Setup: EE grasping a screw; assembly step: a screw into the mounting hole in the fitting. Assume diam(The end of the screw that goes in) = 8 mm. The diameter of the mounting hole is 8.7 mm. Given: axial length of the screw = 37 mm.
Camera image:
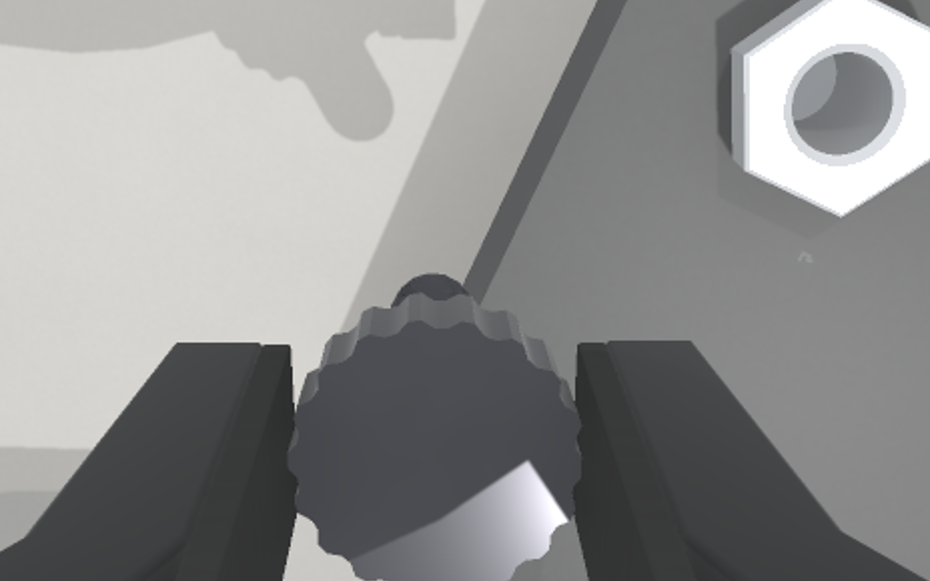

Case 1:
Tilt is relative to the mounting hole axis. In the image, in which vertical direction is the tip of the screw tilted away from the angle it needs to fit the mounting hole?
Down

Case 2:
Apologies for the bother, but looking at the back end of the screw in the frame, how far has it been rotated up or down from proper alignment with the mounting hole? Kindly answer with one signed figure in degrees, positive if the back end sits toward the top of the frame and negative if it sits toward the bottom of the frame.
+1.7°

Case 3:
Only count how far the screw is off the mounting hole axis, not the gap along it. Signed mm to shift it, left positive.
-35.6 mm

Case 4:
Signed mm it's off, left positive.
35.6 mm

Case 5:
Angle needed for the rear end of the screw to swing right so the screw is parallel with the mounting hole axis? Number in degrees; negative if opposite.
-3.3

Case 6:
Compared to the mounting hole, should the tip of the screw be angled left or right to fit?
Right.

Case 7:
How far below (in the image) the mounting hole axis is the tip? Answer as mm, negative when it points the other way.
18.5

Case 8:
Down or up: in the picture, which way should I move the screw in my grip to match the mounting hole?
up
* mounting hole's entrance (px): (844, 105)
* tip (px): (433, 314)
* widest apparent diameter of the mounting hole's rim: 108 px
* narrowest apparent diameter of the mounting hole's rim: 96 px
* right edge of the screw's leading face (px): (475, 314)
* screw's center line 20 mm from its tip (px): (434, 381)
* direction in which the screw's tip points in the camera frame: [-0.02, -0.36, 0.93]
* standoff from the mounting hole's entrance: 1.9 mm
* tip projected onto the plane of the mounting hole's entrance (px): (434, 308)
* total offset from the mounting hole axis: 40.2 mm
